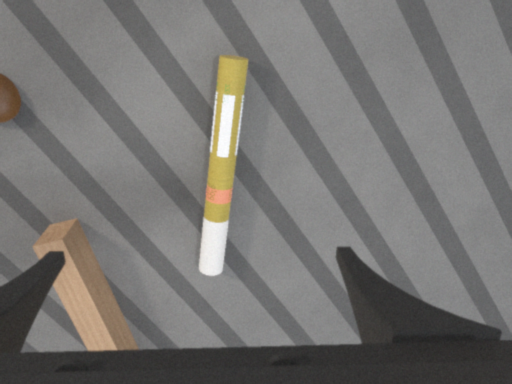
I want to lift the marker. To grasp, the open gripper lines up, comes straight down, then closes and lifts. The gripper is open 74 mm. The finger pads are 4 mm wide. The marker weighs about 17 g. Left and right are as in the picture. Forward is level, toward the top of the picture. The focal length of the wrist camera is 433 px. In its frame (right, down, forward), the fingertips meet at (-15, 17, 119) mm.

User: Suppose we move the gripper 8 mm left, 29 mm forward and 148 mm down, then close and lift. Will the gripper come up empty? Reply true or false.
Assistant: false
